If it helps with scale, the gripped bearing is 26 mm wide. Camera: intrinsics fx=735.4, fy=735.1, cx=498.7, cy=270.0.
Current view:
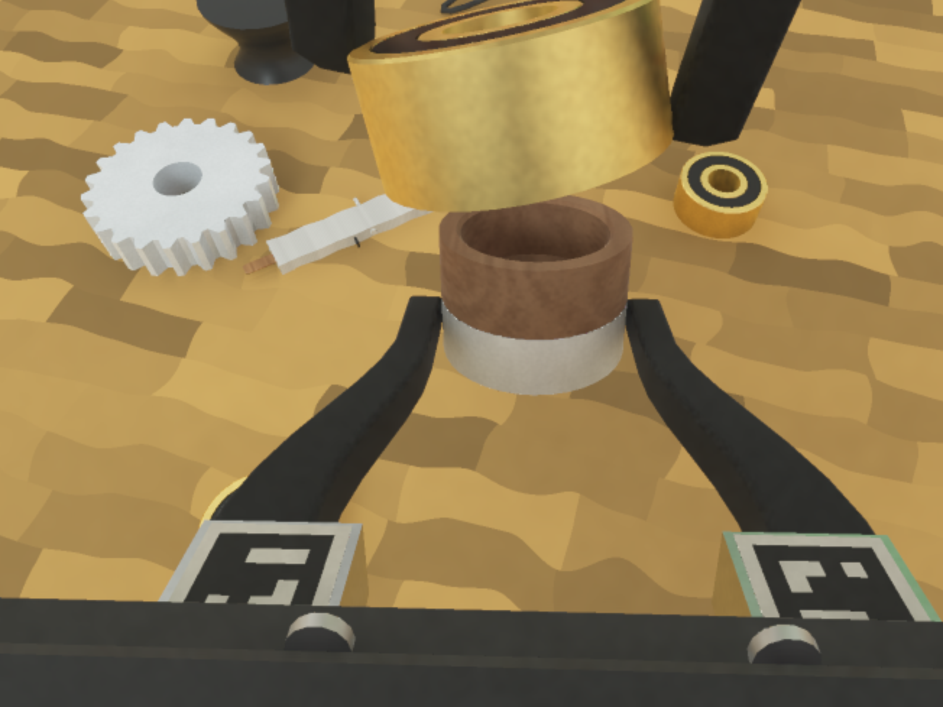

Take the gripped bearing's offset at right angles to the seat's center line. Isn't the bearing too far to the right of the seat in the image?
No

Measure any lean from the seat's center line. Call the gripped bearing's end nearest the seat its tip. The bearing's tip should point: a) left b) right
a

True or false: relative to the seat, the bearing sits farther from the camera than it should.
False

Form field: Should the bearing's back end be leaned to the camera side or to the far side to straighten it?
The back end should be leaned 1.5° to the camera side.
